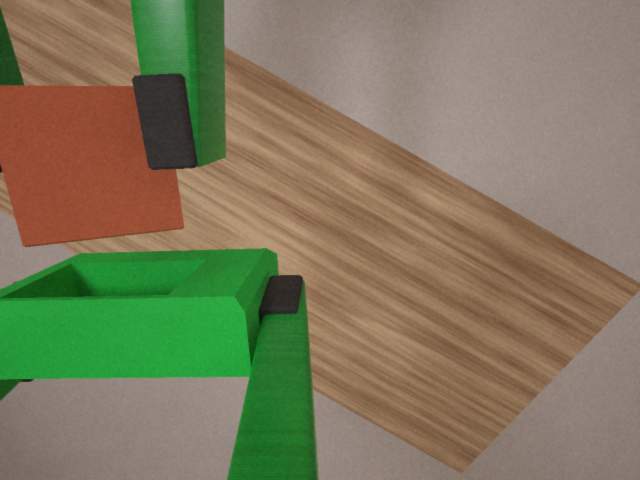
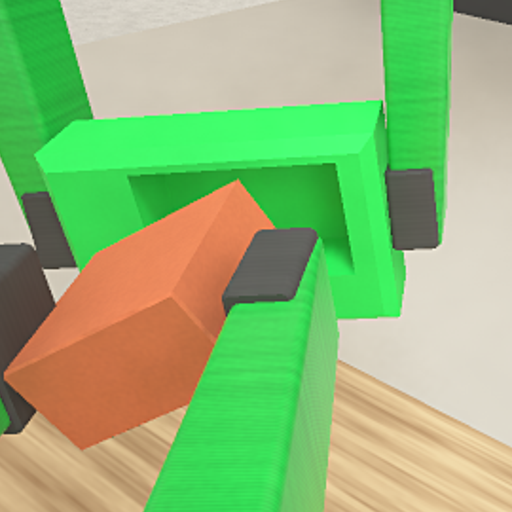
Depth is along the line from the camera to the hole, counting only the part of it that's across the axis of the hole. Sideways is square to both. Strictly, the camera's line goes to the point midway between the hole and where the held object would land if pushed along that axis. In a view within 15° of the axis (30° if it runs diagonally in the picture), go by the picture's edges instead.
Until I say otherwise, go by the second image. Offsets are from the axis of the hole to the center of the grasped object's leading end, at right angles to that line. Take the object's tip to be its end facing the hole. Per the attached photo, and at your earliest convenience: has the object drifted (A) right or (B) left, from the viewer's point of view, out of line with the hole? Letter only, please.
B

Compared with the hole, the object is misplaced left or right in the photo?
Left

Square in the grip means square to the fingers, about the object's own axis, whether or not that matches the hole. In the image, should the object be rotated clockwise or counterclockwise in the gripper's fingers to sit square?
clockwise

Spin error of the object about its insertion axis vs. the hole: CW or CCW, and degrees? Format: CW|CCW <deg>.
CCW 24

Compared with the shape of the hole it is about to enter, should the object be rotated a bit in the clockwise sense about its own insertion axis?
Yes
